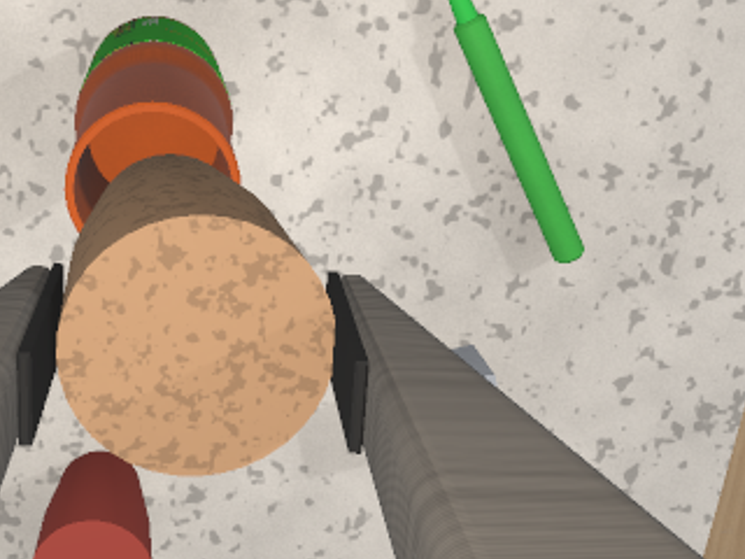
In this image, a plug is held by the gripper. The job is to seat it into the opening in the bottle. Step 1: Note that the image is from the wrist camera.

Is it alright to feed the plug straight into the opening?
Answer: No. Swing the plug's back end 3° left, pivoting on its tip. Move the plug 2.3 mm left and 4.0 mm down in the image. Then push it straight in.
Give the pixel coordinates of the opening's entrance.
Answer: [153, 190]
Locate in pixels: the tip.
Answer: [169, 227]
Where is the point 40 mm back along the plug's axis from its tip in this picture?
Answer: [196, 341]
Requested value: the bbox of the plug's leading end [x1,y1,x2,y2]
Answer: [94, 154, 243, 297]
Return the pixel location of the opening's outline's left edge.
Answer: [73, 191]
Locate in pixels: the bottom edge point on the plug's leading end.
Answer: [170, 297]
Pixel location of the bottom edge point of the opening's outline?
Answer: [154, 265]
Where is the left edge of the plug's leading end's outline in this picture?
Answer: [94, 229]
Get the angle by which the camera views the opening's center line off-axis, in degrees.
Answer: 14°
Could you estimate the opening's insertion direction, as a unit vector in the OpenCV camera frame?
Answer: [-0.06, -0.30, 0.95]
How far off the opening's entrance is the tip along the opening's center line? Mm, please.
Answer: Hard to tell when looking along the axis: about 20 to 40 mm. A side view would settle it.
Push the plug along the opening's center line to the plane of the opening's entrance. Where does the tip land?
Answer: [167, 165]
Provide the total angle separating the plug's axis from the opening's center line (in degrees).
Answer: 3°
